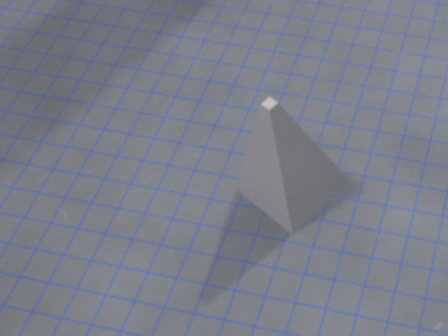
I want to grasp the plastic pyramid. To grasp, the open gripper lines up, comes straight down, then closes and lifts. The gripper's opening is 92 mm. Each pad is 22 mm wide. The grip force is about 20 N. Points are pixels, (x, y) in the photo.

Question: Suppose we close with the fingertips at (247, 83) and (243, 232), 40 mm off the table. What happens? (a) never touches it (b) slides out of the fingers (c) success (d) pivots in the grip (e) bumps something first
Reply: b
